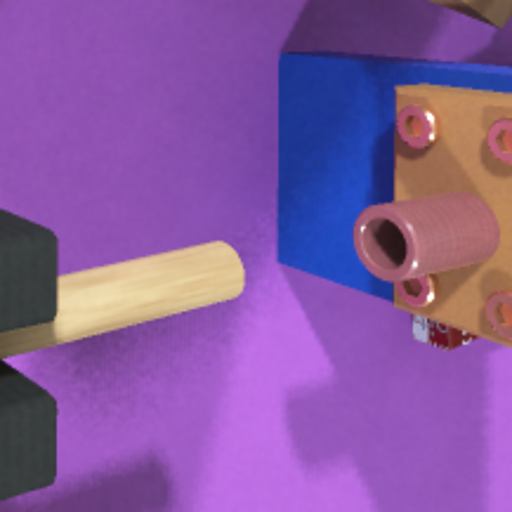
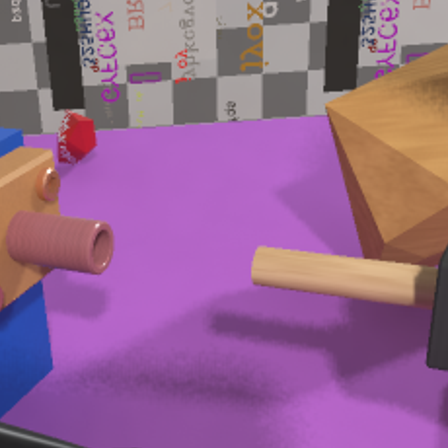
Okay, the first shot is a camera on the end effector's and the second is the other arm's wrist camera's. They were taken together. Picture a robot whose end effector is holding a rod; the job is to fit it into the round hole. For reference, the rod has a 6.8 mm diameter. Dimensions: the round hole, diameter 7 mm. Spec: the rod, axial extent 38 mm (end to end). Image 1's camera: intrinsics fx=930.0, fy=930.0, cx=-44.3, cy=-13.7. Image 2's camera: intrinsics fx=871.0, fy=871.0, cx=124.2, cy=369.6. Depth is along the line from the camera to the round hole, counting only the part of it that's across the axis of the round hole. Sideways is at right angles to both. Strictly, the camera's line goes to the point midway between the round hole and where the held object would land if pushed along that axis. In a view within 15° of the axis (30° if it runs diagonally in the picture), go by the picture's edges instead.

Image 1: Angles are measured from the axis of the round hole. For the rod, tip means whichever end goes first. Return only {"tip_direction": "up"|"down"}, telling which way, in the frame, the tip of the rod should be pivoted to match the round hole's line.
{"tip_direction": "down"}
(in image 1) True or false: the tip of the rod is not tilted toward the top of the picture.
False
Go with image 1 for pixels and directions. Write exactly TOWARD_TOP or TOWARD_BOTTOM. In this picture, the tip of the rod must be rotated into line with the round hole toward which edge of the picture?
TOWARD_BOTTOM
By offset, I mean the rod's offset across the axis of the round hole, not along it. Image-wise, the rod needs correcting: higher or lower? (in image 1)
Lower
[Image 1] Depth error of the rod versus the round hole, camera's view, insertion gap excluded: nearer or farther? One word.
nearer
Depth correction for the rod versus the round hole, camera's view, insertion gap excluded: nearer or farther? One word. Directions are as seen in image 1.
farther
